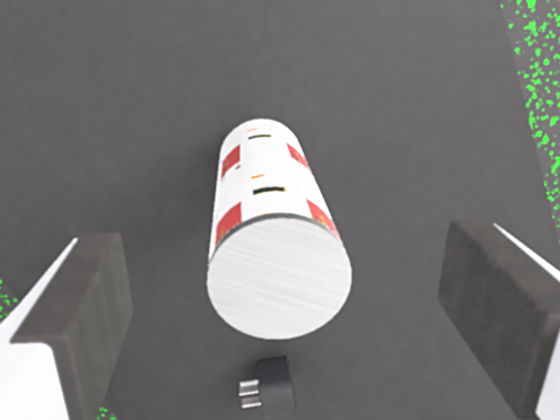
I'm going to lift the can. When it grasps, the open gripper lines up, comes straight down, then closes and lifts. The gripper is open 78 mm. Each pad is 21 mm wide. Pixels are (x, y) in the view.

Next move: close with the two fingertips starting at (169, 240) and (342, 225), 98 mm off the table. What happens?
It's held firmly, and lifts cleanly.
